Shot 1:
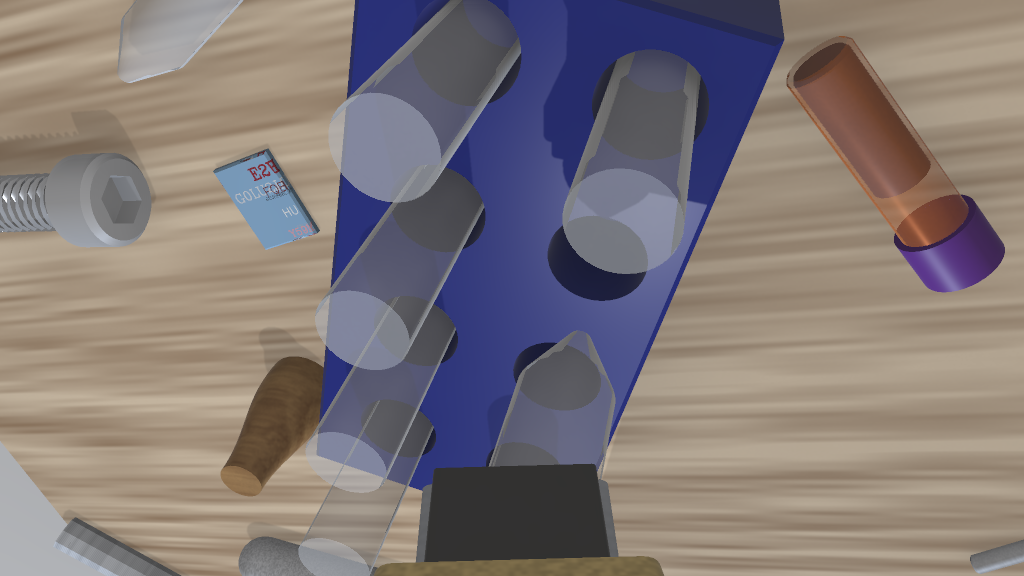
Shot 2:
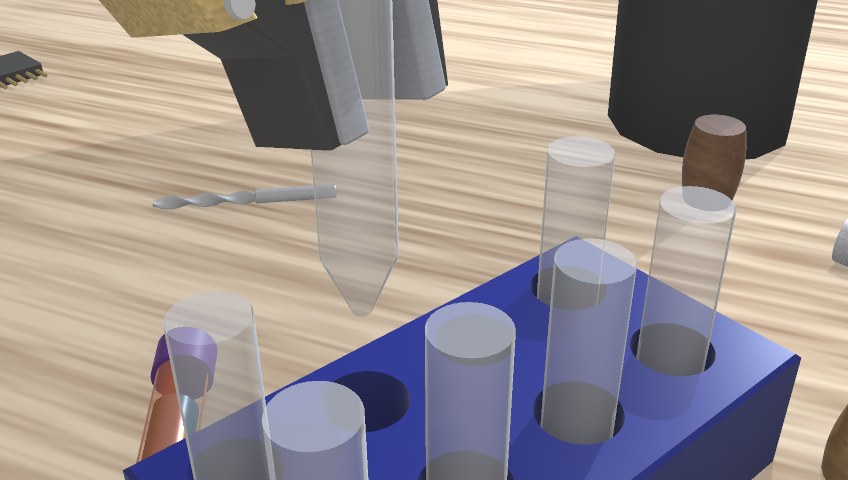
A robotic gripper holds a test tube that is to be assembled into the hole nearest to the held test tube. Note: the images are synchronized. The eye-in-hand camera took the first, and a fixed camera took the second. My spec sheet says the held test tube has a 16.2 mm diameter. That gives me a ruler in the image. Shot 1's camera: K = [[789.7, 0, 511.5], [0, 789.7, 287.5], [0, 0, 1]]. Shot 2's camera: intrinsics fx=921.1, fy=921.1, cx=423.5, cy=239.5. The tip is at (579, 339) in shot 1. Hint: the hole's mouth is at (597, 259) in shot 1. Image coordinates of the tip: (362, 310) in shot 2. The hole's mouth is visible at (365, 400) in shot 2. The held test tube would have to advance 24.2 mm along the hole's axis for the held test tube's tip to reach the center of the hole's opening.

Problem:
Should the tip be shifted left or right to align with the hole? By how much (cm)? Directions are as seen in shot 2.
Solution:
0.0 cm

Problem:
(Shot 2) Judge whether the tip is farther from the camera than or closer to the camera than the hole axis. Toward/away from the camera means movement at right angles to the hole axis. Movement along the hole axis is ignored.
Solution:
Farther

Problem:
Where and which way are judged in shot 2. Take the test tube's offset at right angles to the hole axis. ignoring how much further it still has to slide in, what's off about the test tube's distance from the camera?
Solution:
it's too far

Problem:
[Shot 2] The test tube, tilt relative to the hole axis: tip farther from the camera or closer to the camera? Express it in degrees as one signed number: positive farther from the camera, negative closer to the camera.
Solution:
0
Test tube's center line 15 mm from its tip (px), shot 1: (564, 397)
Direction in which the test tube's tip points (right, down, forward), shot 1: [0.23, -0.57, 0.79]
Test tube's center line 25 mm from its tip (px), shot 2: (356, 209)
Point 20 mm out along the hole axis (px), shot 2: (361, 330)
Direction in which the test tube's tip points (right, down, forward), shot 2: [0.01, 0.84, 0.54]
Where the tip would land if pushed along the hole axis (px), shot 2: (366, 396)
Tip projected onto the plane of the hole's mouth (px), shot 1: (599, 264)
